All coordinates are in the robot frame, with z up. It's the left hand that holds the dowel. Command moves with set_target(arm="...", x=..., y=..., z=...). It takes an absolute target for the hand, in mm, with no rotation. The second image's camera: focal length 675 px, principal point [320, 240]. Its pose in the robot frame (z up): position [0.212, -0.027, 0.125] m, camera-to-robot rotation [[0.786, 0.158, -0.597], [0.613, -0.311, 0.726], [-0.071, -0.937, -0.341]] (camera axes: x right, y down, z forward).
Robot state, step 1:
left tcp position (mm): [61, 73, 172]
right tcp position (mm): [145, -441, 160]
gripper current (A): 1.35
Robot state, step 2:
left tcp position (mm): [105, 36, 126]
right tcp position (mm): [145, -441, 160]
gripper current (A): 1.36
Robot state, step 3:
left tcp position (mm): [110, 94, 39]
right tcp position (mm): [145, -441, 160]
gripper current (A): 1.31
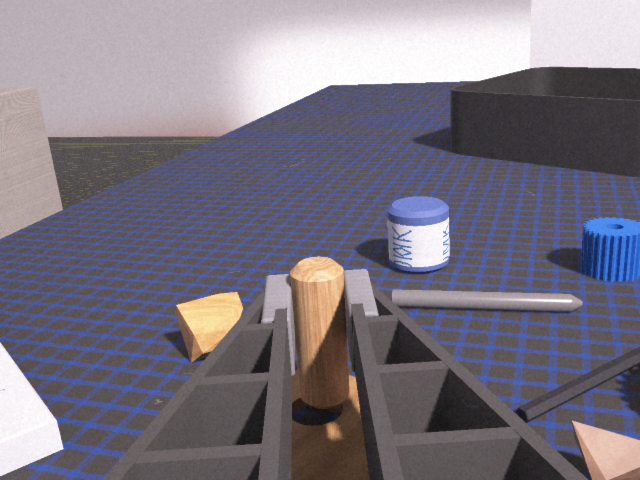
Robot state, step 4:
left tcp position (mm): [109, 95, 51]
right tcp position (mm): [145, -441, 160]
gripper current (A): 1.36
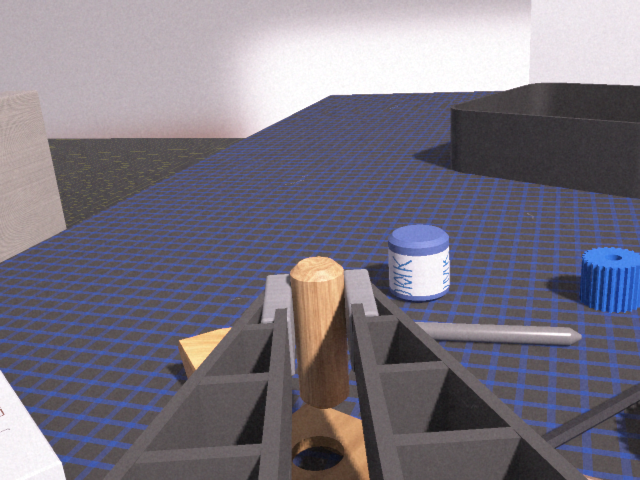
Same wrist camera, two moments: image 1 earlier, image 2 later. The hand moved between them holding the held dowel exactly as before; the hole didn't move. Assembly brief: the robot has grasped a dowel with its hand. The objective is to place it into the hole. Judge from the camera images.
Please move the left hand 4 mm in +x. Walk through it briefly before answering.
Now at [109, 95, 51]
Move by [4, 0, 0]
x: 109 + 4 = 113
y: 95 + 0 = 95
z: 51 + 0 = 51
Final answer: set_target(arm="left", x=113, y=95, z=51)
